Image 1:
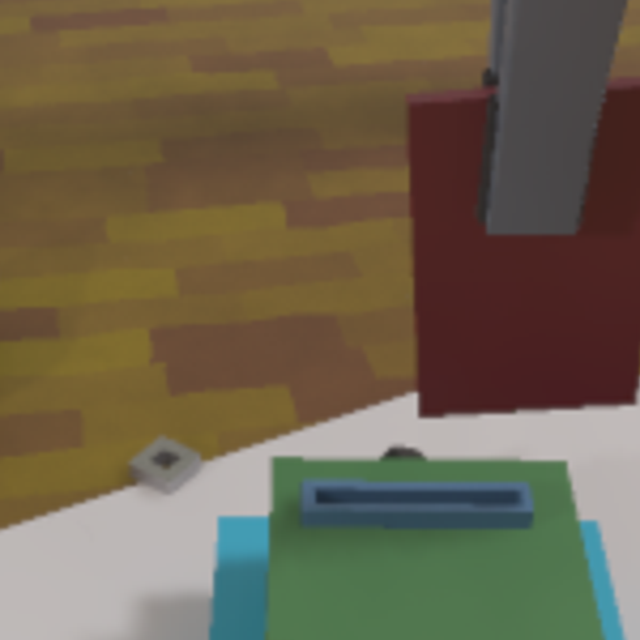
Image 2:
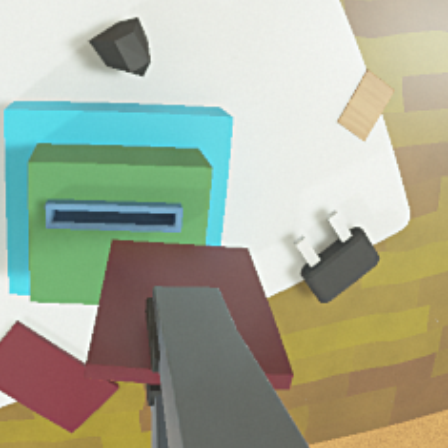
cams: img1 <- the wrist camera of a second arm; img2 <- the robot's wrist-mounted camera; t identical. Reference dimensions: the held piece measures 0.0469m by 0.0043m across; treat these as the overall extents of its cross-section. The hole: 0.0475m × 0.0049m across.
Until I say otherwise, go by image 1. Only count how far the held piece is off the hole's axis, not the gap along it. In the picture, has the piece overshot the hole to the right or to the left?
It has overshot to the right.
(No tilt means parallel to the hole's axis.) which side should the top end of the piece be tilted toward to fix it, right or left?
right
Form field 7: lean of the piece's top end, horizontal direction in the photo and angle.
Left, 5°
